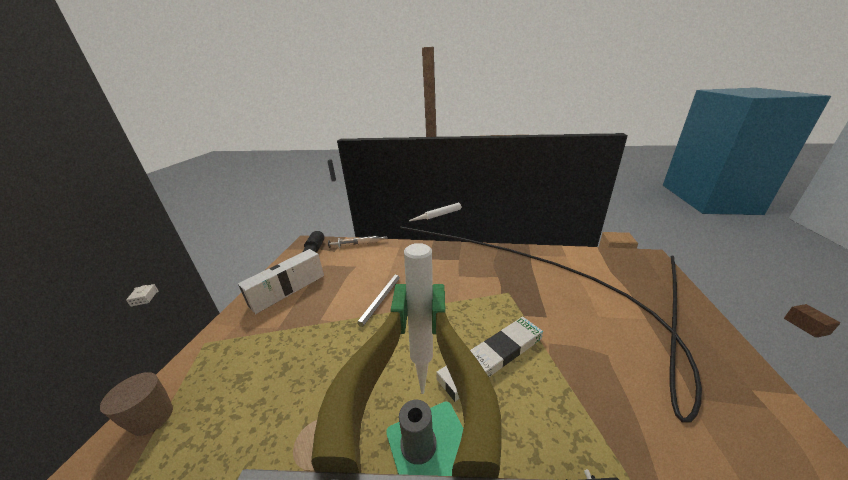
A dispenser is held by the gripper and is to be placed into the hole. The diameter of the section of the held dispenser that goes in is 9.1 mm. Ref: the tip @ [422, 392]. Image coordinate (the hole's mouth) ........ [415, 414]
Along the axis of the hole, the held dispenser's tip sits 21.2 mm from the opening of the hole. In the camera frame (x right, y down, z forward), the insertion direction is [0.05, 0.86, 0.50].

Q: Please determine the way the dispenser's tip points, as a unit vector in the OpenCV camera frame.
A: [0.02, 0.87, 0.48]
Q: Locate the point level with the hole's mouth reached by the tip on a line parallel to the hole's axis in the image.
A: [424, 412]
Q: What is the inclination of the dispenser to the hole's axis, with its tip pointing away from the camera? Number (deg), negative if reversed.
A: -1
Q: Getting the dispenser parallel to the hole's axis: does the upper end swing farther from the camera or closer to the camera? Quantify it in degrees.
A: 1° closer
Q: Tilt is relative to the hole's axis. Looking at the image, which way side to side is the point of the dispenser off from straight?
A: Left
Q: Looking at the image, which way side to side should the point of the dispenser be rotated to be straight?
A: Right
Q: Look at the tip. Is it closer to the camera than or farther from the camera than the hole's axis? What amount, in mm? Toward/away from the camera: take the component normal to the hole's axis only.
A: 0.6 mm farther
